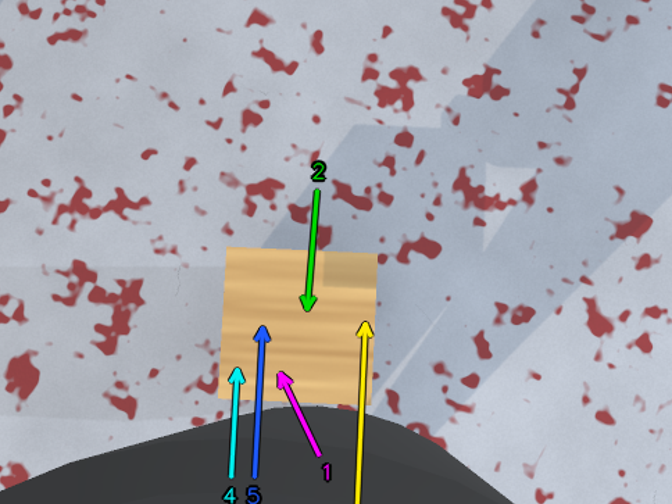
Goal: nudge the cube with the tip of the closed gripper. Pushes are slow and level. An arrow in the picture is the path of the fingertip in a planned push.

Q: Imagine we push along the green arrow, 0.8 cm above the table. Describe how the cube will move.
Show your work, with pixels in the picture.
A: The push goes from [317, 191] to [307, 308].
In the picture, it goes mostly down.
The center of mass is at [303, 330].
The push's line passes through the center of mass.
Pushing down, through the center of mass, slides it with almost no turn.
Answer: It slides along with almost no turn.
